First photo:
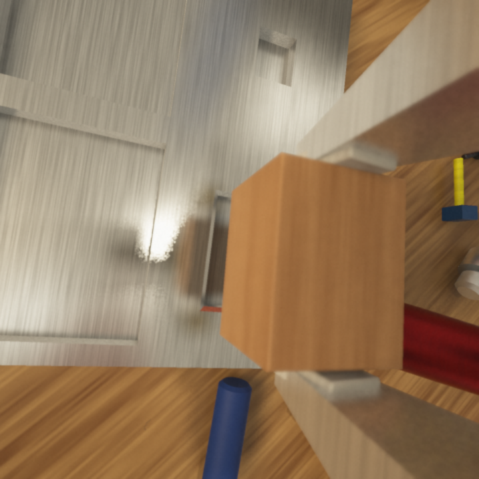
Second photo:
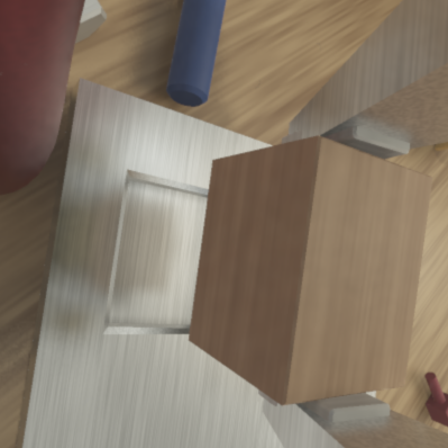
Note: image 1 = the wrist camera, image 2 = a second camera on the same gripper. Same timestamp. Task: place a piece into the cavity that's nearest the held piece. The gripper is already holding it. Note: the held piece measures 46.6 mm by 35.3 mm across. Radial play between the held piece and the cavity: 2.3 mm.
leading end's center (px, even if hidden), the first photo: (274, 265)
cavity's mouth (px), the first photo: (252, 255)
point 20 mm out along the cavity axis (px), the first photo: (269, 255)
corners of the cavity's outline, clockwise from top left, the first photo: (218, 194), (296, 209), (284, 312), (204, 306)
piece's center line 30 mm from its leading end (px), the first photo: (326, 265)
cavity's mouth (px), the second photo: (174, 257)
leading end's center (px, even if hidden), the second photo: (254, 256)
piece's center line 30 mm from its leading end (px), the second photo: (337, 271)
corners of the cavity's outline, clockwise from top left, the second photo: (131, 176), (229, 199), (212, 329), (109, 328)
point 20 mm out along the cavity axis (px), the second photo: (201, 262)
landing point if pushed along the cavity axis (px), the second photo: (190, 249)
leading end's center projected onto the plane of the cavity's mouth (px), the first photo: (239, 262)

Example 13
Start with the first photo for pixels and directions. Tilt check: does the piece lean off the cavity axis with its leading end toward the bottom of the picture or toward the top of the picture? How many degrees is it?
down, 3 deg

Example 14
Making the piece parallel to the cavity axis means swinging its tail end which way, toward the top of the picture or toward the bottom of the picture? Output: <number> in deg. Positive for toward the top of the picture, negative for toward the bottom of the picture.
-3

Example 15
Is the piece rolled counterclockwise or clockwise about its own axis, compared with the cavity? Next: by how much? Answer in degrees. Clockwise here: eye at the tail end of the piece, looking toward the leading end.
counterclockwise, 1 deg

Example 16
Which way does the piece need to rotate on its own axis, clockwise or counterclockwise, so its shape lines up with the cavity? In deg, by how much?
clockwise, 1 deg

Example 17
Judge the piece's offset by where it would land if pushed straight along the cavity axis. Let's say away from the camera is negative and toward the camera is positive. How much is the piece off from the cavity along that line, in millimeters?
+6.3 mm

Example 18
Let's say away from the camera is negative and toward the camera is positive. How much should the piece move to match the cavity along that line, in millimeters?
-6.3 mm
